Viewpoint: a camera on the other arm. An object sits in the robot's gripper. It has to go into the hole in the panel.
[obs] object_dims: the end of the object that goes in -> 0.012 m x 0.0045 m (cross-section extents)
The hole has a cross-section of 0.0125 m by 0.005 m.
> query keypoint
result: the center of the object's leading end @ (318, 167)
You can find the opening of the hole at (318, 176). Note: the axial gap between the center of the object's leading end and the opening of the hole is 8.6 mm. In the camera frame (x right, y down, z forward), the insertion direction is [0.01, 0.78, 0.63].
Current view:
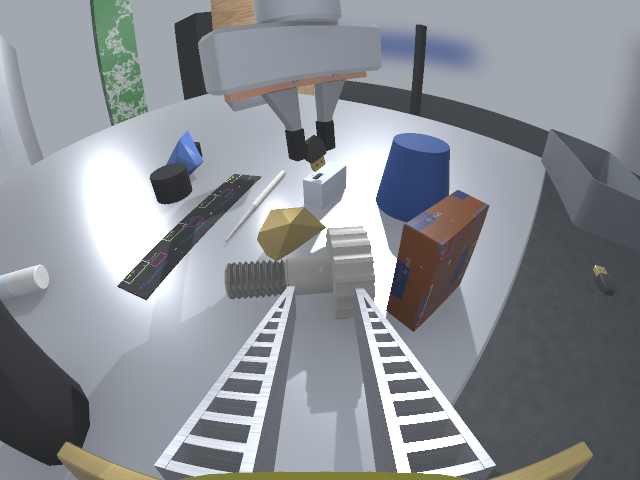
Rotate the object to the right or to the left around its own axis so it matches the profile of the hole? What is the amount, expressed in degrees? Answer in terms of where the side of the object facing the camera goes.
Hard to tell from this view: somewhere between 1.0° left and 31.0° right. A closer look or another angle would help.
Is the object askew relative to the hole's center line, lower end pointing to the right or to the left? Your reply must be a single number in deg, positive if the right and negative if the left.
10.2
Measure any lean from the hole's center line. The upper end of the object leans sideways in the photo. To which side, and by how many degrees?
Left, 10.2°
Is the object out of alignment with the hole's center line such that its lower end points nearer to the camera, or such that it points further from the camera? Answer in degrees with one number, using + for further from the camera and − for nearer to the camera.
19.6
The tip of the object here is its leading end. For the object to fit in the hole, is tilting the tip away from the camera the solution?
No
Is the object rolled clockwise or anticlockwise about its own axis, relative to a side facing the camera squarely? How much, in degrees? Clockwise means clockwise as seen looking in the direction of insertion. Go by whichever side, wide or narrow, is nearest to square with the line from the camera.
Hard to tell from this view: somewhere between 6.0° anticlockwise and 39.0° anticlockwise. I'd look again from closer, or from another side.
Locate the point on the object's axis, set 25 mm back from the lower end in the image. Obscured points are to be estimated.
(312, 144)
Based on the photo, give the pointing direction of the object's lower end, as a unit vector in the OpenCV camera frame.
[0.18, 0.51, 0.84]
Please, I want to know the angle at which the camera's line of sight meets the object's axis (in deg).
47.0°
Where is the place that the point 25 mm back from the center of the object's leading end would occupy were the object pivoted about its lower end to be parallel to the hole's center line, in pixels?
(318, 138)
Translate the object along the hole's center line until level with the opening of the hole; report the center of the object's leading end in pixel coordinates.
(319, 176)
